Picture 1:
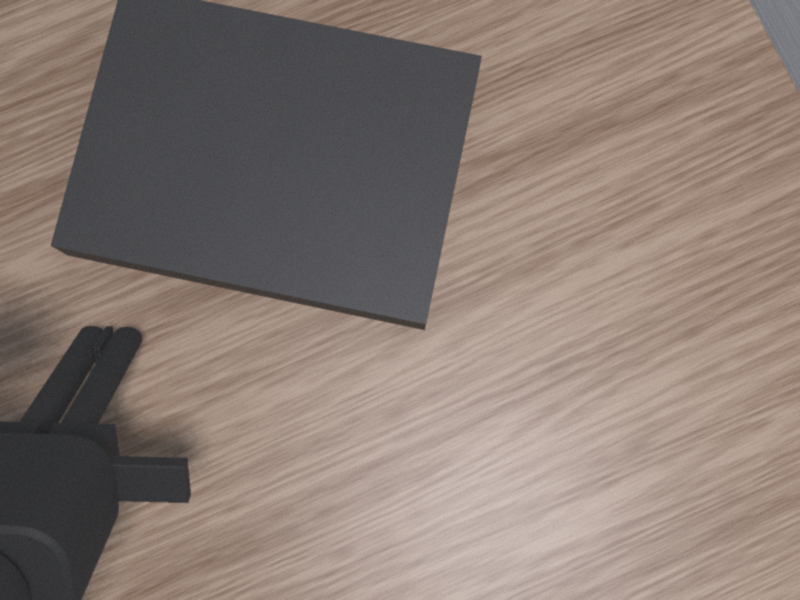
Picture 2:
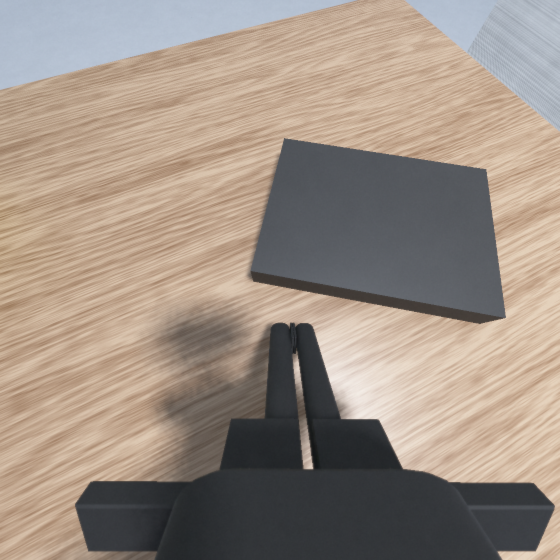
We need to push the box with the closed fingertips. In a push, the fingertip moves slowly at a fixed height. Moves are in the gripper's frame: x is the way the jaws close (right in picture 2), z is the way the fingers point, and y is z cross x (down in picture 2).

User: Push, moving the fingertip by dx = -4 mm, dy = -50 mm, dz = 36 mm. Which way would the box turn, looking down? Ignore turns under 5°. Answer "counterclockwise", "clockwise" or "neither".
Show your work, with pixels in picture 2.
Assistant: The push goes from (292, 330) to (285, 247).
In picture 2, it goes mostly up.
The center of mass is at (373, 223). Projected to the push's height, it's at (377, 218).
The push's line passes left of the center of mass.
Pushing up, left of the center of mass, turns it clockwise.
Answer: clockwise

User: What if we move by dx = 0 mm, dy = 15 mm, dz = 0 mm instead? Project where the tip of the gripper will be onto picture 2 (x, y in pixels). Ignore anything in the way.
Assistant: (291, 350)

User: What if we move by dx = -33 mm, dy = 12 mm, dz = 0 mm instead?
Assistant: (243, 345)
